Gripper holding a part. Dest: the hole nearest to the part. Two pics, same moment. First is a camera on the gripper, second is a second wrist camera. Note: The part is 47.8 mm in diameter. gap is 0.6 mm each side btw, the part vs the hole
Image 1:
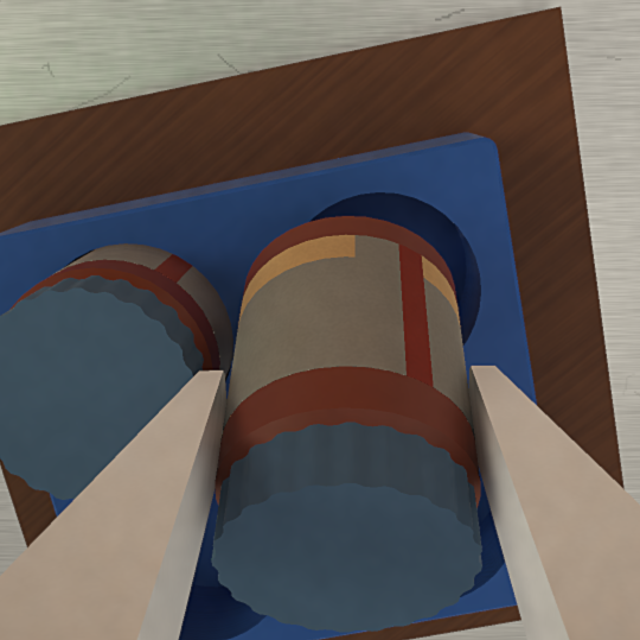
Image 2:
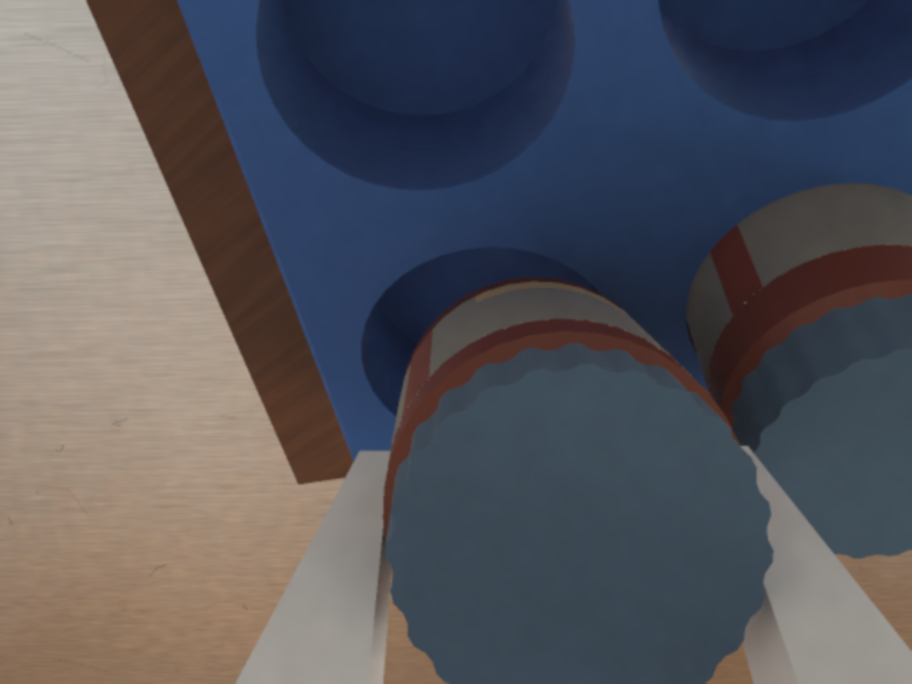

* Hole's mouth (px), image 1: (380,293)
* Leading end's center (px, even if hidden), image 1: (349,297)
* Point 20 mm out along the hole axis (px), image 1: (383,314)
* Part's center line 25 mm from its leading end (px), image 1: (348,376)
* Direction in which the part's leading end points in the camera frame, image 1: [0.01, -0.67, 0.74]
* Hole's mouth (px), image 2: (489,354)
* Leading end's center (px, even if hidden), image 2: (532,405)
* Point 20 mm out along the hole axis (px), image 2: (493,427)
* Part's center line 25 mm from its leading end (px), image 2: (544,444)
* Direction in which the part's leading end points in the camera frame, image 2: [-0.01, -0.19, 0.98]
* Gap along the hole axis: 12 mm
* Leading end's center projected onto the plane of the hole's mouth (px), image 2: (527,362)
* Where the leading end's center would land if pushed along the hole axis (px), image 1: (349,285)
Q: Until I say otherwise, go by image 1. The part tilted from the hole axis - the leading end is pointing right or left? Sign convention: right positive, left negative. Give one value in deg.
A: 0.2
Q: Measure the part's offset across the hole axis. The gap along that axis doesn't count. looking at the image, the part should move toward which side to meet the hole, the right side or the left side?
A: the right side
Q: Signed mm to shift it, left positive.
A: -7 mm
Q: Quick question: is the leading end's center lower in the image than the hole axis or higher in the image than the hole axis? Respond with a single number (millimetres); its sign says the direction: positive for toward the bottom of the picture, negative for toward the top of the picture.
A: -2
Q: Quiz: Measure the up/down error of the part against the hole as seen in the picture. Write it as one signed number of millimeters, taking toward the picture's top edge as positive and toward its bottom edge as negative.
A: +2 mm
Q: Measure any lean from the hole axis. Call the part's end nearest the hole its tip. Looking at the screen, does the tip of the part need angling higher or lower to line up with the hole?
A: Lower
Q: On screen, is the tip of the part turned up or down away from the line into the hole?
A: up
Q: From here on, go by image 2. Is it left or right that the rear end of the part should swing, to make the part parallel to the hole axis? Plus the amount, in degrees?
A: 2.5° left
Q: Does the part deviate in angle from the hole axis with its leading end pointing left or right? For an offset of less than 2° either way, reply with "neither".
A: Left
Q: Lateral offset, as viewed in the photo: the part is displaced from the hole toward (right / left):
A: Right
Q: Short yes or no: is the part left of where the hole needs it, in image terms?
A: No
